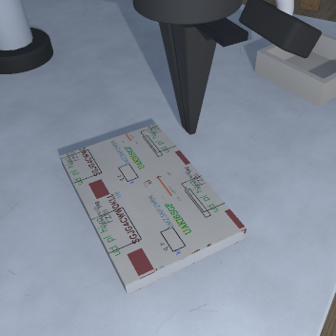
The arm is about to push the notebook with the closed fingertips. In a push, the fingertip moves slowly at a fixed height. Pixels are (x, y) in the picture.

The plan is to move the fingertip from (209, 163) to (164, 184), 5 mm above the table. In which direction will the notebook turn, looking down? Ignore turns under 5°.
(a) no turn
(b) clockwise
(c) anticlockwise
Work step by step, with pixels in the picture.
In the picture, it goes mostly left.
The center of mass is at (144, 194).
The push's line passes through the center of mass.
Pushing left, through the center of mass, slides it with almost no turn.
Answer: a
